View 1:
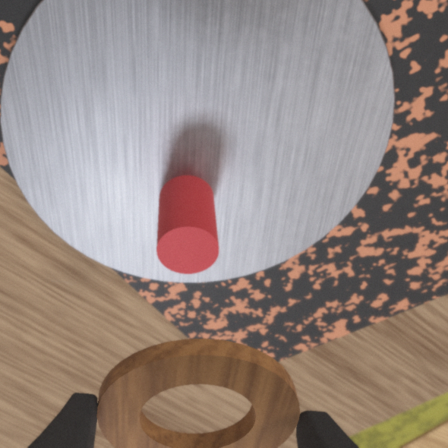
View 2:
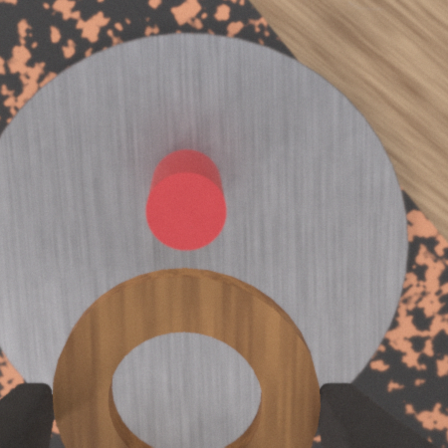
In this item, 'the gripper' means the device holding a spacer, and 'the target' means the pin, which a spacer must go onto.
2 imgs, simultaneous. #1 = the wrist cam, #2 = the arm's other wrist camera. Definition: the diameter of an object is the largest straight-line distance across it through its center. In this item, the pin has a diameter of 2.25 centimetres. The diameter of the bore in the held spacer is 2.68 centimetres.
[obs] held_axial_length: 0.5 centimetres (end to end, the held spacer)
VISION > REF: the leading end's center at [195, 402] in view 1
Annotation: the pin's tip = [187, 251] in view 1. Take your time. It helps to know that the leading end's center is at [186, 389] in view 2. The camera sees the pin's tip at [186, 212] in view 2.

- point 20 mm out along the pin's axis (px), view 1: [188, 290]
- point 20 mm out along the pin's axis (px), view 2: [185, 234]
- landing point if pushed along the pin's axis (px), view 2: [187, 255]
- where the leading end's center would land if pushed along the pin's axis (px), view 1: [189, 223]

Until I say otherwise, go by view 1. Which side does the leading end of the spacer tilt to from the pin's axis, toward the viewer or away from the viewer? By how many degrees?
0°

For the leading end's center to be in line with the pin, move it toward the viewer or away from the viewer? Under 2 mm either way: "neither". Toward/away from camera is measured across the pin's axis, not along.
away

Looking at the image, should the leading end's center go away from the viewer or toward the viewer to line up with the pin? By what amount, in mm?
13 mm away

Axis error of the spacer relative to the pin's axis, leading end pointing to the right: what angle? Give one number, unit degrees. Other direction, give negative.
-3

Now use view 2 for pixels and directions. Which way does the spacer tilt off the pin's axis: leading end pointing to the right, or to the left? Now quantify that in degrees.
3° right

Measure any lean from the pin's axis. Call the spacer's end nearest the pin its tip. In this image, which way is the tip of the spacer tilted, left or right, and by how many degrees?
Right, 3 degrees
